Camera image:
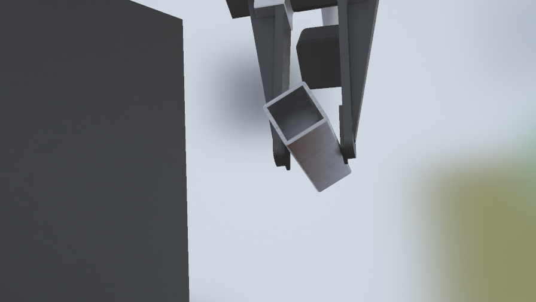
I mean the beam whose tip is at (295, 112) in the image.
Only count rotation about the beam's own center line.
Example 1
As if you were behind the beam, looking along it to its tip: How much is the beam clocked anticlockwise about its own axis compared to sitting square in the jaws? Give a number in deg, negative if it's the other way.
-27
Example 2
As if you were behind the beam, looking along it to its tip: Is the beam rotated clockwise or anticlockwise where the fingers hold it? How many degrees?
27° clockwise
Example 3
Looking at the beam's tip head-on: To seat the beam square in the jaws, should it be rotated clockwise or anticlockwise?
clockwise
